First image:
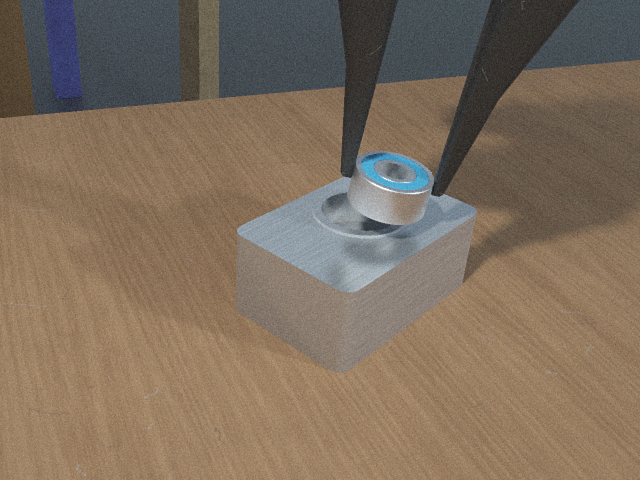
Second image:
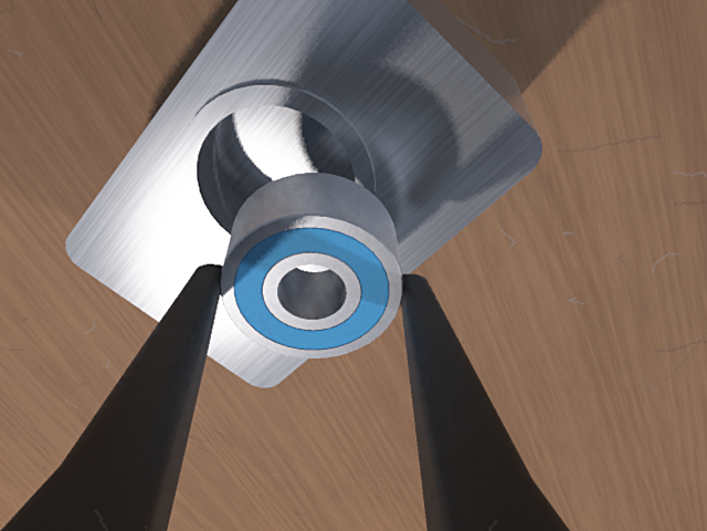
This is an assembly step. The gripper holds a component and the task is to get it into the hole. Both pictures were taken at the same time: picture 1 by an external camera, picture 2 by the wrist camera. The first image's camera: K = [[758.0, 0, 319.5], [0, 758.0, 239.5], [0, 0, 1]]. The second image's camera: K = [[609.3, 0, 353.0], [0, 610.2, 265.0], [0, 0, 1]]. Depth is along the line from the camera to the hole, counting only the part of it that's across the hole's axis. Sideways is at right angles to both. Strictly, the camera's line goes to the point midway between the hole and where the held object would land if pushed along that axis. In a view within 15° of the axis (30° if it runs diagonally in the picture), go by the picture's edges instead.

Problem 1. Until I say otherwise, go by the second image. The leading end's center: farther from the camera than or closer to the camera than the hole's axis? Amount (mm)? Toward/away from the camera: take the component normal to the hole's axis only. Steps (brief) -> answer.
The second image: leading end at (314, 246), hole at (275, 184)
The first image: leading end at (386, 202), hole at (360, 210)
Let g be the gap along the axis, d the offset away from the second image's camera, and s the offset to the right in the second image
s ≈ 12.3 mm
In the second image it looks 7.7 mm out along the axis: 0.47 g + 0.88 d - 0.09 s = 7.7
In the first image it looks 4.9 mm out along the axis: 0.87 g - 0.47 d - 0.13 s = 4.9
Solving: g = 10.0 mm, d = 4.7 mm
Answer: Farther, 4.7 mm
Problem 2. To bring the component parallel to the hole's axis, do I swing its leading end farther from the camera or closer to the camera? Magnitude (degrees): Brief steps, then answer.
Leading end at (314, 246)
10 mm back along its center line: (312, 275)
If it were straight, that would be at (306, 273)
The difference has a component of 0.3 px farther from the camera
At about 4.28 px/mm, that's 0.3 / 4.28 = 0.1 mm
Its rear end leans asin(0.1 / 10) = 1° that way, so its leading end points closer to the camera
Answer: Farther, 1°
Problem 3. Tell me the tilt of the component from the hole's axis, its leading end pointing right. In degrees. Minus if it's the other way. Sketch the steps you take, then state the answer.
Leading end at (314, 246)
10 mm back along its center line: (312, 275)
If it were straight, that would be at (306, 273)
The difference has a component of 7.0 px right
At about 5.19 px/mm, that's 7.0 / 5.19 = 1.3 mm
Its rear end leans asin(1.3 / 10) = 7° that way, so its leading end points left
Answer: -7
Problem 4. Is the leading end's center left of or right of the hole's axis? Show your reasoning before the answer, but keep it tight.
Leading end at (314, 246), hole at (275, 184)
Gap along the axis ≈ 9.9 mm
Pushed straight in, it lands at (321, 223)
Its miss has a component of 56.9 px right
Scale that way ≈ 4.65 px/mm
Offset = 56.9 / 4.65 = 12.2 mm
Answer: Right
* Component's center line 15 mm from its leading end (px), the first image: (394, 172)
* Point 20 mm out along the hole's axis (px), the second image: (253, 230)
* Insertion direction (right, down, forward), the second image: [0.10, -0.53, 0.84]
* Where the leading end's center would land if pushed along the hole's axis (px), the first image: (383, 222)
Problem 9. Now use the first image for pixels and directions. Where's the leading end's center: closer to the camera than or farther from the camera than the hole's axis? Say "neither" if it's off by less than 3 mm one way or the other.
Closer
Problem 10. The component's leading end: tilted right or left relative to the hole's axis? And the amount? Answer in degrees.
Left, 7°
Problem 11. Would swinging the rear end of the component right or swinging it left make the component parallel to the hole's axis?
Left
